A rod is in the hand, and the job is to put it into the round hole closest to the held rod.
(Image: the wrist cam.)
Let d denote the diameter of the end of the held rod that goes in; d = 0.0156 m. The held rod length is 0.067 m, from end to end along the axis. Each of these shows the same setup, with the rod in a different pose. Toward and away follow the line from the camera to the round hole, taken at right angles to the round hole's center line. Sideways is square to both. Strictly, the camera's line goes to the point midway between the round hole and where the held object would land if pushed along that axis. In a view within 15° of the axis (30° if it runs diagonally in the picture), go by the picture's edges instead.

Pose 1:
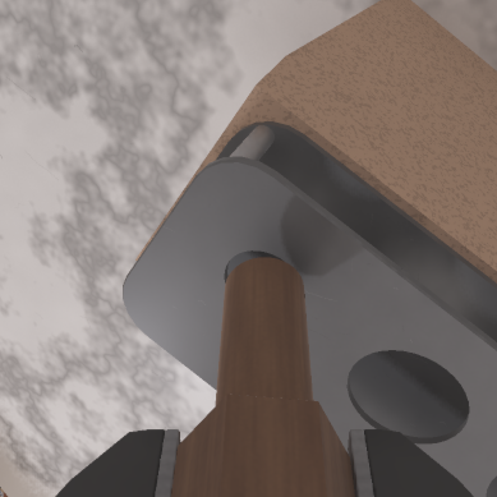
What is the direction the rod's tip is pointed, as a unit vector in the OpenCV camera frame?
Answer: [0.00, -0.45, 0.89]

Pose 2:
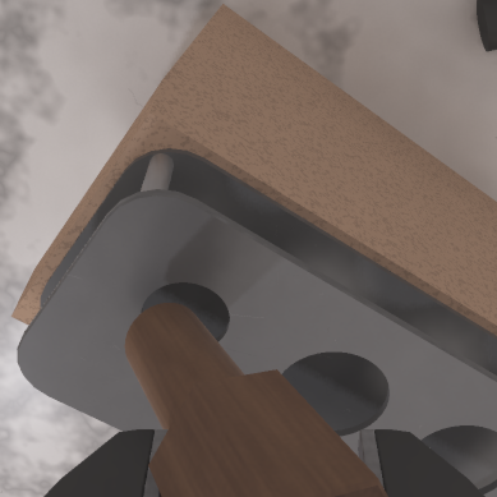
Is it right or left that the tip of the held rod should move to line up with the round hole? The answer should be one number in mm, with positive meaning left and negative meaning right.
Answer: -4.0
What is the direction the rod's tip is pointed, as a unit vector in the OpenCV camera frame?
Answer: [-0.40, -0.16, 0.90]
